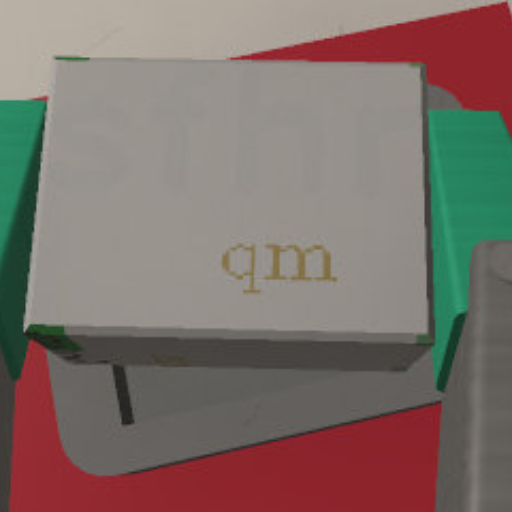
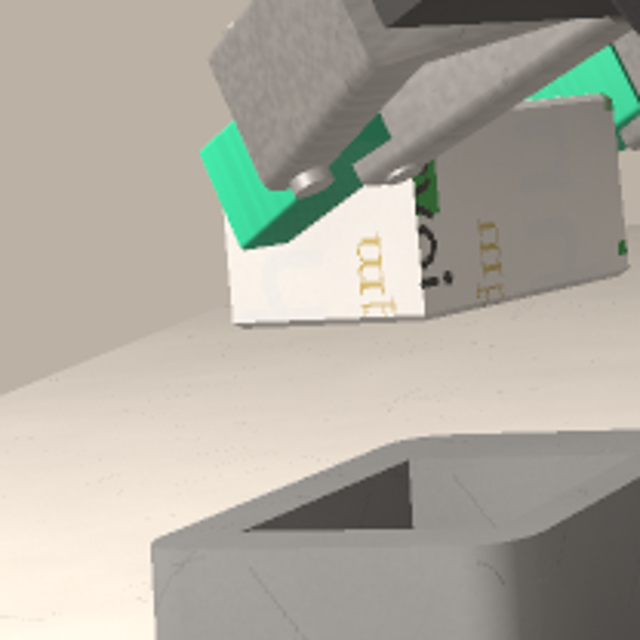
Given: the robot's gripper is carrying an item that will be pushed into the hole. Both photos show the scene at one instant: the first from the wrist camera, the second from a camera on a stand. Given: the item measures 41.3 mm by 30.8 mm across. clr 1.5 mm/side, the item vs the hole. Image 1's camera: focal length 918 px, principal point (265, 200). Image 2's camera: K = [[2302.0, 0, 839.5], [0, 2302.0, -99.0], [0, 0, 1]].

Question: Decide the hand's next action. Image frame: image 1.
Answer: Turn the item 14 deg counterclockwise, as seen from its upper end. Then guide it straight in.

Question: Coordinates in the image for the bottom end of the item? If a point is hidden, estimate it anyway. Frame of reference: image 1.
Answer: (241, 249)

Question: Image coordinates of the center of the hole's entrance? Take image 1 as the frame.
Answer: (244, 284)

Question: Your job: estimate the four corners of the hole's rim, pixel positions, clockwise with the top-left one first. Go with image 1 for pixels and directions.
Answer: (84, 211), (356, 153), (411, 360), (122, 426)

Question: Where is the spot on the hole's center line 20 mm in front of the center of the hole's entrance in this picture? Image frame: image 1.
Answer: (240, 256)

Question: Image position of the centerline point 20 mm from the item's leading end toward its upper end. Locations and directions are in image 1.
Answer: (235, 202)

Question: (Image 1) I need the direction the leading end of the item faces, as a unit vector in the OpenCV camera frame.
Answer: [0.01, 0.30, 0.95]

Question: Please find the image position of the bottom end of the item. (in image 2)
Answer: (438, 301)

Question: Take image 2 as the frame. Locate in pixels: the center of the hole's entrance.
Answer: (449, 490)

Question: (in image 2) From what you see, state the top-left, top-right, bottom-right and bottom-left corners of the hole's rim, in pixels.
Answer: (241, 531), (408, 459), (636, 453), (498, 527)

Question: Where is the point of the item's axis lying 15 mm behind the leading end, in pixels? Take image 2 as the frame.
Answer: (427, 184)

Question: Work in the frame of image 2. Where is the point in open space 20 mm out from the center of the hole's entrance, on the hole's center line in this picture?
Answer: (439, 332)

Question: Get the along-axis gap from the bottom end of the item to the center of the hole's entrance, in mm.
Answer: 23.9 mm

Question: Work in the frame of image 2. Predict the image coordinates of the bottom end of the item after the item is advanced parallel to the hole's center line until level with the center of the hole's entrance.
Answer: (450, 490)

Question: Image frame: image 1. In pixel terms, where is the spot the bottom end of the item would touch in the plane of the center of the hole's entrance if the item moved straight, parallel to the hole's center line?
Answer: (245, 284)
